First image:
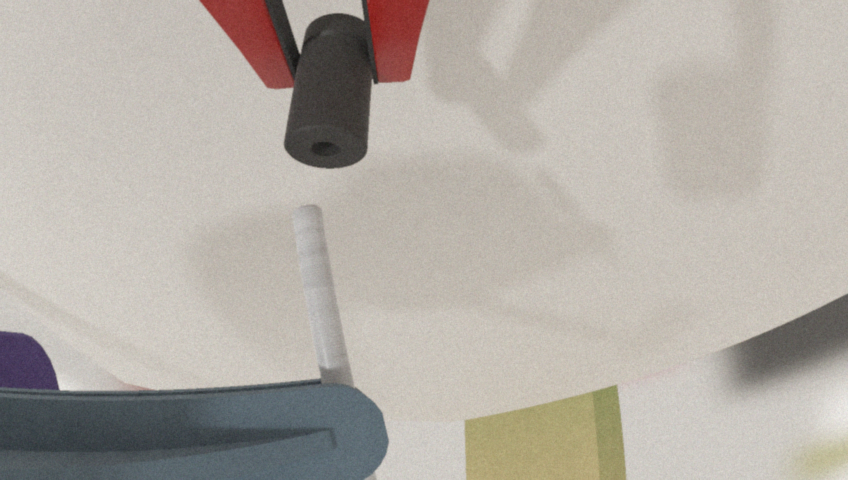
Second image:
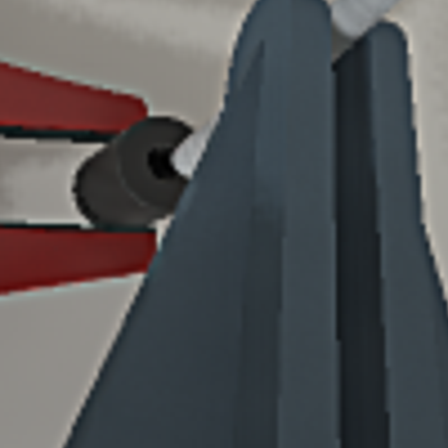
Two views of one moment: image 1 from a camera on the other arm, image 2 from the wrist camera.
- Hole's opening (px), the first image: (325, 150)
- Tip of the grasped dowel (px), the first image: (306, 208)
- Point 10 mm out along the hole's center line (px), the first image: (320, 202)
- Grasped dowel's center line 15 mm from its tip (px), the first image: (321, 298)
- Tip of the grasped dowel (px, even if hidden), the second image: (188, 162)
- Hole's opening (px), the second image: (165, 163)
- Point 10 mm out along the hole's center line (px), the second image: (187, 149)
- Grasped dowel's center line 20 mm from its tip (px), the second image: (255, 103)
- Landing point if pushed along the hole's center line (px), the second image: (163, 176)
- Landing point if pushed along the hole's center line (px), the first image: (312, 149)
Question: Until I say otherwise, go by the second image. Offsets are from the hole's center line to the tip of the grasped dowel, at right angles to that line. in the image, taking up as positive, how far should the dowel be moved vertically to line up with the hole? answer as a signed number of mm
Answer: +2.2 mm
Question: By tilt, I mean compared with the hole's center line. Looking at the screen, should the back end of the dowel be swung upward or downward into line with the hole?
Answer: downward
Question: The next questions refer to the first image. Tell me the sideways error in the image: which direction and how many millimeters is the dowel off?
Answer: Left, 2.2 mm
